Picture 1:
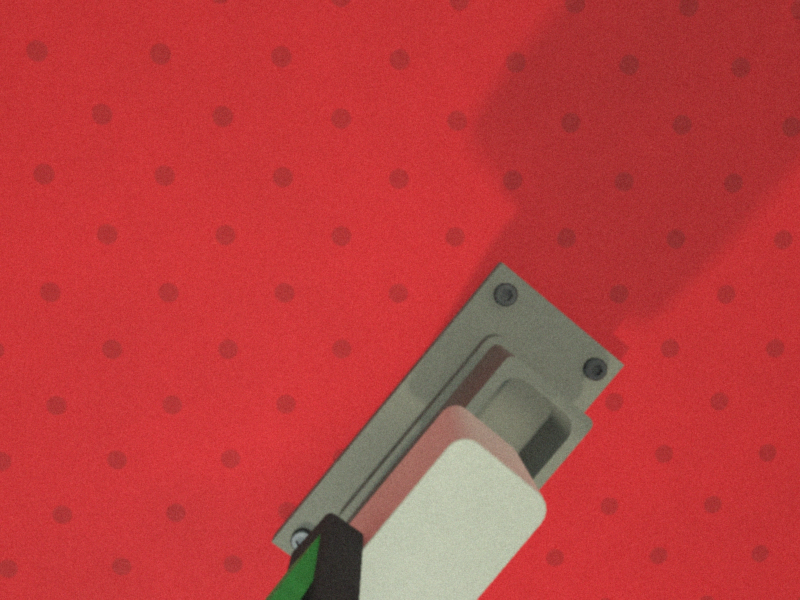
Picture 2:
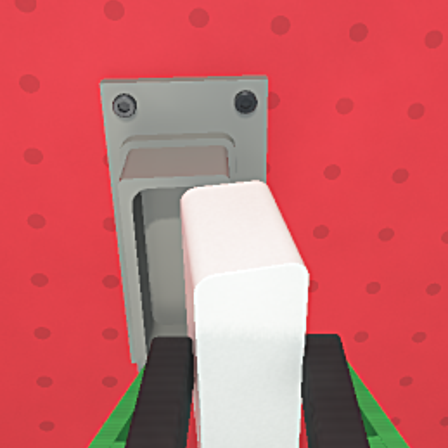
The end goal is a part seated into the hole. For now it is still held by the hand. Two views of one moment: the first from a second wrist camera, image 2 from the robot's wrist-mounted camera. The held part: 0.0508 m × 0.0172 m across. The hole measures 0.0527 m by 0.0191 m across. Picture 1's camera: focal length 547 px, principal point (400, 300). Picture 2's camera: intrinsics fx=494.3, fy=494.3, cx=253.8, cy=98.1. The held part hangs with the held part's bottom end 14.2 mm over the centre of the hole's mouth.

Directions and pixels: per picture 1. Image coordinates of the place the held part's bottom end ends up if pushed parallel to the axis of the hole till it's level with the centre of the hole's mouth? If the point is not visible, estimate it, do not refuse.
(399, 496)
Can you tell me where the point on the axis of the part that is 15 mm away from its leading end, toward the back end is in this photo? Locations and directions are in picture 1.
(399, 570)
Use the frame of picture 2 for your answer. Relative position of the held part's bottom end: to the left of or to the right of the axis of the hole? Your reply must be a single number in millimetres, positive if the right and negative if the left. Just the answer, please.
10.3
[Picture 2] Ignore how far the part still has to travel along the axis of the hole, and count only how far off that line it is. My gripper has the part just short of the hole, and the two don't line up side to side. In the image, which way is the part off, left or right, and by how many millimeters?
Right, 10.3 mm
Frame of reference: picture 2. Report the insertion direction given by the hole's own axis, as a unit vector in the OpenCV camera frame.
[-0.09, -0.36, 0.93]
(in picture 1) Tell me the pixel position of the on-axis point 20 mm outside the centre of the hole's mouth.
(486, 540)
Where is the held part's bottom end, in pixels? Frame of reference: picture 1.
(403, 530)
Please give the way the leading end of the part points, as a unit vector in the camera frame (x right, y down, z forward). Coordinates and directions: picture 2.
[-0.22, -0.36, 0.91]
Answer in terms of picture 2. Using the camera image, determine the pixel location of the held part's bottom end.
(227, 290)
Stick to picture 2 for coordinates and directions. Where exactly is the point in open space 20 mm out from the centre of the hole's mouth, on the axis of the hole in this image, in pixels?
(175, 353)
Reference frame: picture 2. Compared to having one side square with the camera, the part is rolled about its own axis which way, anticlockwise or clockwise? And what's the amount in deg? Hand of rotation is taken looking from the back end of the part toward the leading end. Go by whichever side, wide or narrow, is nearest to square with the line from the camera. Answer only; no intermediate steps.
10 deg clockwise
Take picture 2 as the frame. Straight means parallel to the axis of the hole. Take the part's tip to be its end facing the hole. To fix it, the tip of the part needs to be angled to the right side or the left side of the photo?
It needs to be angled to the right side.
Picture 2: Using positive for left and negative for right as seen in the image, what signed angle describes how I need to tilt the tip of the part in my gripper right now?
-7°
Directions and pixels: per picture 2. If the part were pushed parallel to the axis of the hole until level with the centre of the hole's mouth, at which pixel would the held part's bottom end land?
(224, 246)
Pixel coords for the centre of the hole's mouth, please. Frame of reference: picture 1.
(467, 491)
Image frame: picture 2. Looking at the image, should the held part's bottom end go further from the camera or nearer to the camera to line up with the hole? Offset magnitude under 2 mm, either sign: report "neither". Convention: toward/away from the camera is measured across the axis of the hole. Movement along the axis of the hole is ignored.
Further
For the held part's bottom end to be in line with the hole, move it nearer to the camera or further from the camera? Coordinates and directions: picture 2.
Further
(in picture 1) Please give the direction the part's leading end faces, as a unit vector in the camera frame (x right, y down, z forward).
[0.04, -0.01, 1.00]
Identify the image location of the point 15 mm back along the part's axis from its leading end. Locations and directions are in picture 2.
(241, 349)
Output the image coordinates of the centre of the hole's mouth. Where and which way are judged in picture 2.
(180, 283)
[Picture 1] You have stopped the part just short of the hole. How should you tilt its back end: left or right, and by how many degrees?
Right, 4°
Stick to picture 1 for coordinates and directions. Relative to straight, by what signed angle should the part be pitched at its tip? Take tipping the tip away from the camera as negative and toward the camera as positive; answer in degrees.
+6°
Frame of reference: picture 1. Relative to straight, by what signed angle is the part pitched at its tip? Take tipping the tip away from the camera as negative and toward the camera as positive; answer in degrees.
-6°
